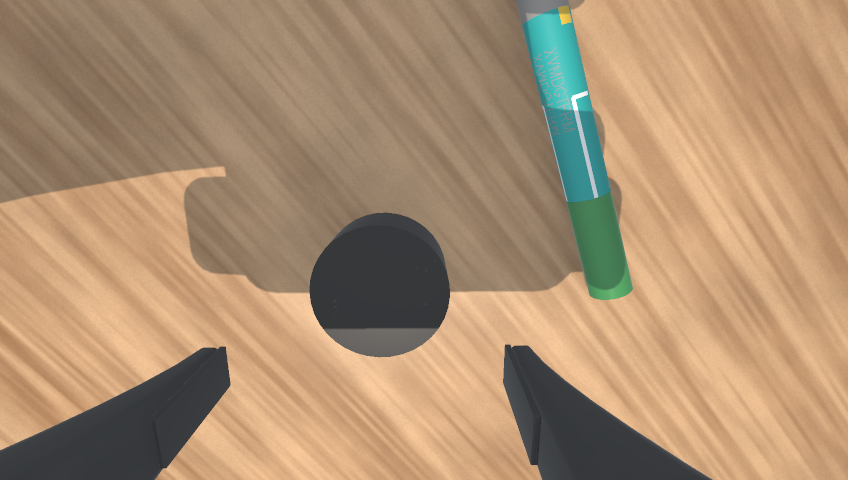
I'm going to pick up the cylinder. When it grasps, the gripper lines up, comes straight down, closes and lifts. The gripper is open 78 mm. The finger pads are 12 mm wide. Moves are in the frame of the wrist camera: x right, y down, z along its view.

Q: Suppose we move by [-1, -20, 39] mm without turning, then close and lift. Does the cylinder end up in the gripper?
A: Yes

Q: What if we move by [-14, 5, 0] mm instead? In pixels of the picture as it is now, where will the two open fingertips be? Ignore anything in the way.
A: [180, 384] and [455, 382]

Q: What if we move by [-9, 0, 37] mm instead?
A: [251, 335] and [459, 333]
